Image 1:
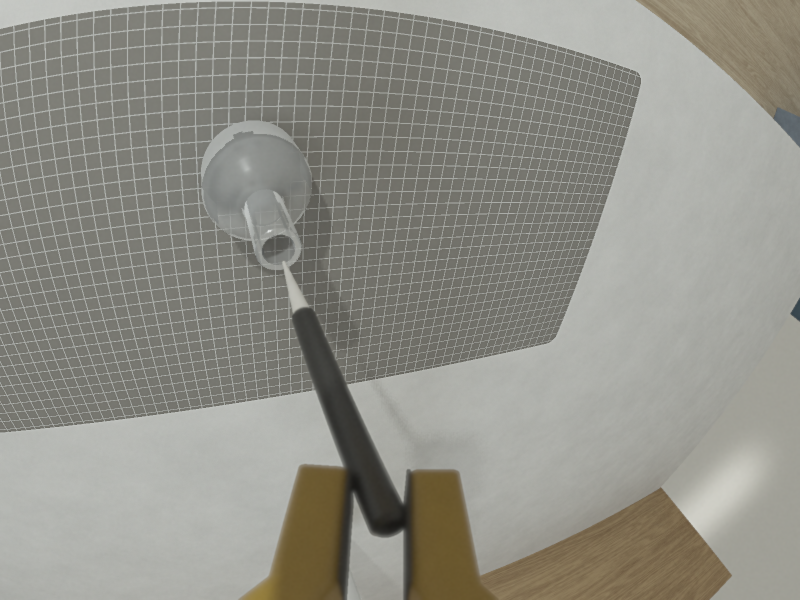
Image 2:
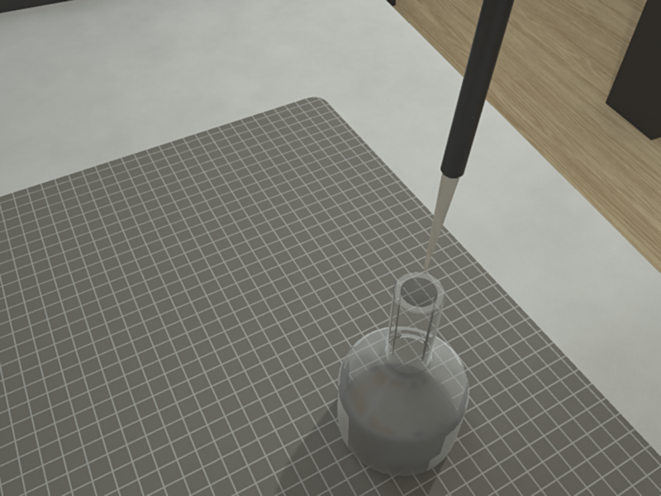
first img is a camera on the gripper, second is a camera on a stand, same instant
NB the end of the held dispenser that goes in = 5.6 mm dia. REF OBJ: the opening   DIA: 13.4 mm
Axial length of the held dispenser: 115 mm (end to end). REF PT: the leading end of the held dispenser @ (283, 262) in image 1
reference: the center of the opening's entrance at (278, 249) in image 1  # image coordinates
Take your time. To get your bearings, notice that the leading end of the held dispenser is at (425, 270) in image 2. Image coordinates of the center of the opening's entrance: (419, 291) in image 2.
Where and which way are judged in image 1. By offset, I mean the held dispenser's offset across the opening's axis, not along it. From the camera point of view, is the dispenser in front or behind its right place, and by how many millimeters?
In front, 1.0 mm
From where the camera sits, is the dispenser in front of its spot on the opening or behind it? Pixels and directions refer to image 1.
in front
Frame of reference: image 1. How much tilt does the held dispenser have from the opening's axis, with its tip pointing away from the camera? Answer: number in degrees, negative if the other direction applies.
+8
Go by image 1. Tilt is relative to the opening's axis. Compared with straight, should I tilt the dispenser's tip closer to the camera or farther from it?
Closer to the camera.
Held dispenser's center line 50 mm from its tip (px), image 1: (309, 331)
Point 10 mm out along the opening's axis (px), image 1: (283, 262)
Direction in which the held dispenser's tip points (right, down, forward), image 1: [-0.36, -0.46, 0.81]
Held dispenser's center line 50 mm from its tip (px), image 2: (458, 148)
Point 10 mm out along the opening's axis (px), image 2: (422, 274)
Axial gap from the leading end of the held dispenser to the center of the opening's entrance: 11.7 mm
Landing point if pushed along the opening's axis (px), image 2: (421, 290)
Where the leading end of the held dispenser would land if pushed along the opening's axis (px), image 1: (278, 247)
